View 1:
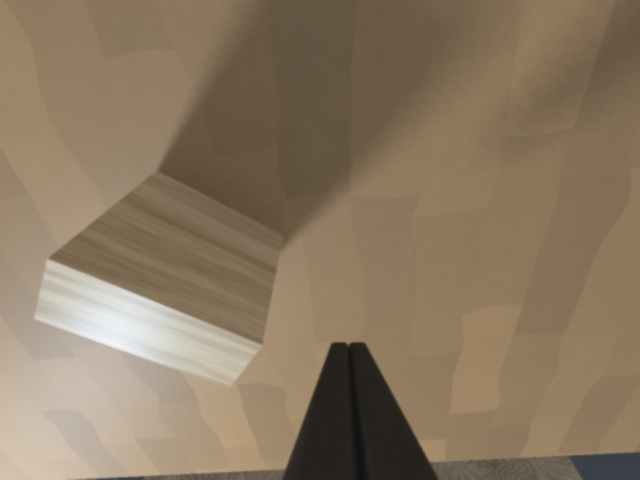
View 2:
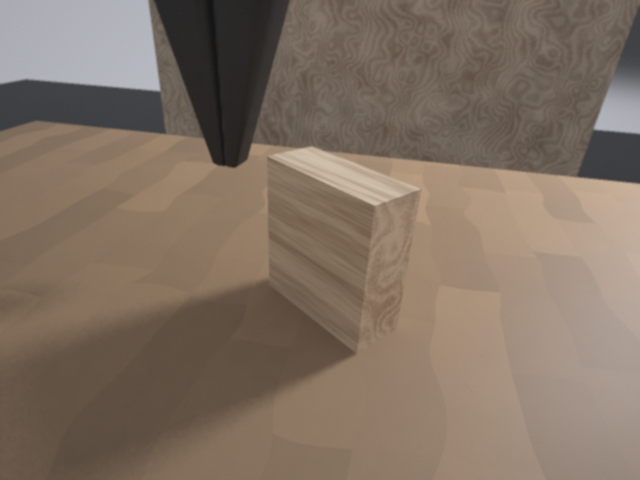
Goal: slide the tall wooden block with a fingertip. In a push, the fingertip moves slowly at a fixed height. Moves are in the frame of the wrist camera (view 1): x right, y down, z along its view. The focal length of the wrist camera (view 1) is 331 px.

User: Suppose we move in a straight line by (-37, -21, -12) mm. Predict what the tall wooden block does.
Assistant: It slides, and turns counterclockwise by about 15° (seen from above).
